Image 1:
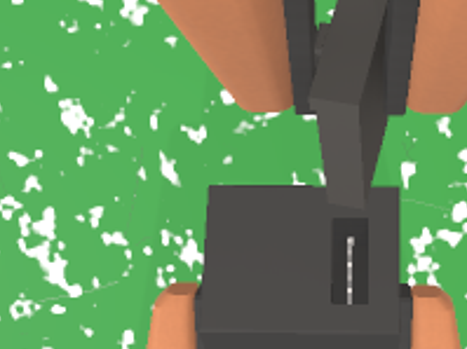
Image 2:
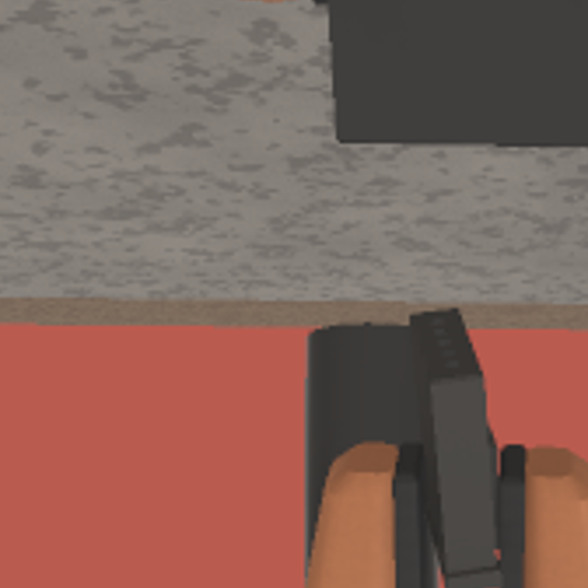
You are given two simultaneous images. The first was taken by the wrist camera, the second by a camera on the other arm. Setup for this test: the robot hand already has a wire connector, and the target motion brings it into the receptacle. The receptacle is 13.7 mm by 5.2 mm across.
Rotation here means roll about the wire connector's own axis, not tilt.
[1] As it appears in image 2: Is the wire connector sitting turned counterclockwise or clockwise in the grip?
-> Counterclockwise
